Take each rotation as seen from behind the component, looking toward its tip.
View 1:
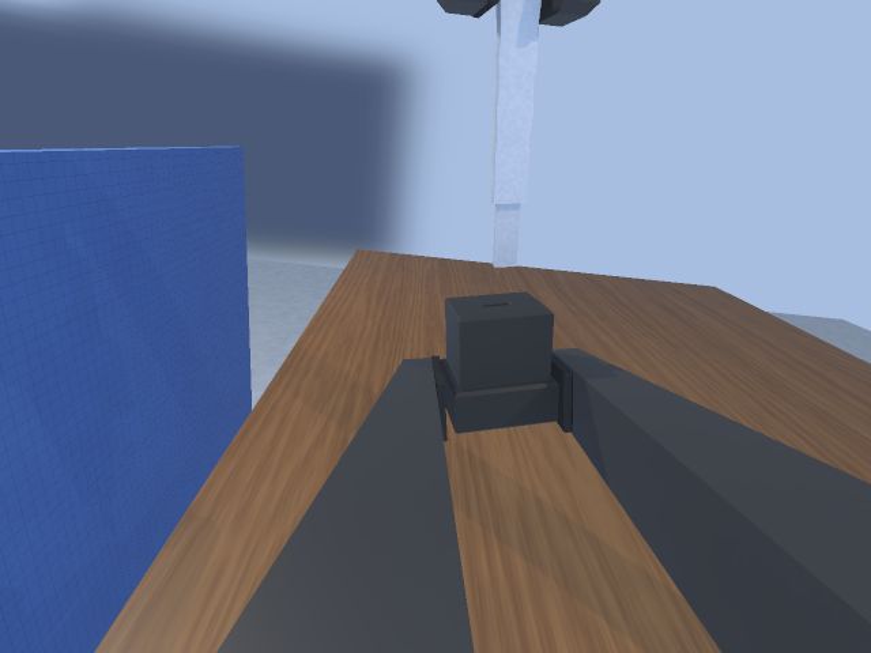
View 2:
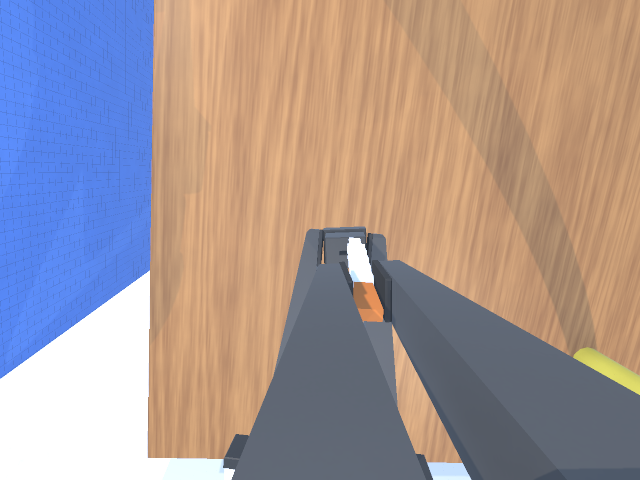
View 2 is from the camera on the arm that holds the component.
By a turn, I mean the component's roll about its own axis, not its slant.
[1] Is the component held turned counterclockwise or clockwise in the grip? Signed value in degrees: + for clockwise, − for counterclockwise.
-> 4.0
